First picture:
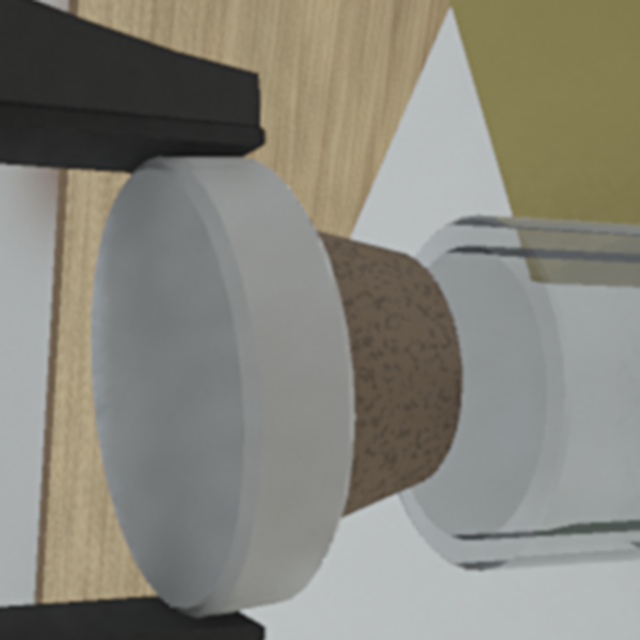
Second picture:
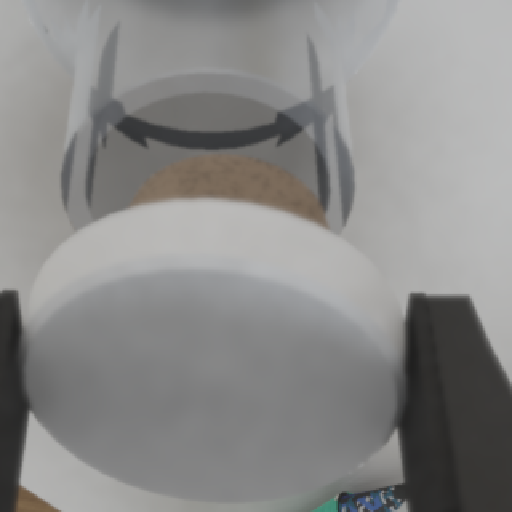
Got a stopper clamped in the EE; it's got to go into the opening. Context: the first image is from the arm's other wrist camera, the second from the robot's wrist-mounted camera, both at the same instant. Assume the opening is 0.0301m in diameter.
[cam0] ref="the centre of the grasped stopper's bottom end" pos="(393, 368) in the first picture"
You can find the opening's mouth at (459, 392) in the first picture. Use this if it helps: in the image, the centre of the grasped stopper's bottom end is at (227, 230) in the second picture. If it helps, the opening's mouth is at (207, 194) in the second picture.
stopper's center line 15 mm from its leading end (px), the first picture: (258, 380)
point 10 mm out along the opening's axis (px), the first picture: (372, 393)
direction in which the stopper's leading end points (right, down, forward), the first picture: [0.90, -0.08, 0.42]
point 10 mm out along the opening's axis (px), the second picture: (207, 248)
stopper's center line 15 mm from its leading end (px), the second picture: (217, 324)
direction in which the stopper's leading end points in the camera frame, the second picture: [0.09, -0.75, 0.65]
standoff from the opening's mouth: 7.3 mm
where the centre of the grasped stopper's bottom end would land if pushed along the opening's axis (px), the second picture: (227, 191)
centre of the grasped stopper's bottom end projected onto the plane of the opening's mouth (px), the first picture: (457, 369)

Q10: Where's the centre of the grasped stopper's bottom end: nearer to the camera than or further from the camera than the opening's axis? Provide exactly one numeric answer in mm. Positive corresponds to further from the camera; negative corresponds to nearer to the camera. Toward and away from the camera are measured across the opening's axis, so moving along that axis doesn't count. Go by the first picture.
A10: 0.5

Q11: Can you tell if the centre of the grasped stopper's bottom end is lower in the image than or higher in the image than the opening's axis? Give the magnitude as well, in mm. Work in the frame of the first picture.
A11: 2.4 mm higher

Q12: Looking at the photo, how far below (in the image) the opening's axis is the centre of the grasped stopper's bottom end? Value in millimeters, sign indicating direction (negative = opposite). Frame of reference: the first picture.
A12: -2.4

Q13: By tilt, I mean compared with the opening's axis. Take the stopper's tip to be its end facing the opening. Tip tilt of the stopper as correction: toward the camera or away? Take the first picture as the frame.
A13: As correction, the tip should be tilted 4° toward the camera.

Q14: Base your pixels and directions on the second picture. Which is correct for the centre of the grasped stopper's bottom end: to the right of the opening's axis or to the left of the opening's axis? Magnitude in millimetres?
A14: 2.4 mm right
